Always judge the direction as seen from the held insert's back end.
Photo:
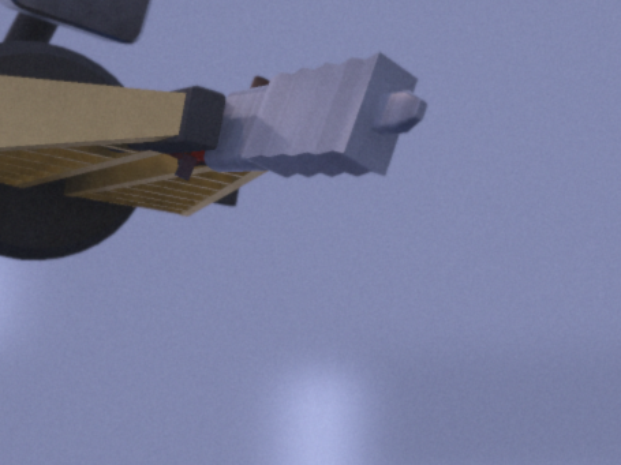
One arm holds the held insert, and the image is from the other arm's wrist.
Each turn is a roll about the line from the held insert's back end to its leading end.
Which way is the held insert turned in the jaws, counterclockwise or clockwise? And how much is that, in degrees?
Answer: counterclockwise, 12.0°
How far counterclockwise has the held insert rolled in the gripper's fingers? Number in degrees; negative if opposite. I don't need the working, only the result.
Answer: 12.0
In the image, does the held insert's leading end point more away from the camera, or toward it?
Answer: toward
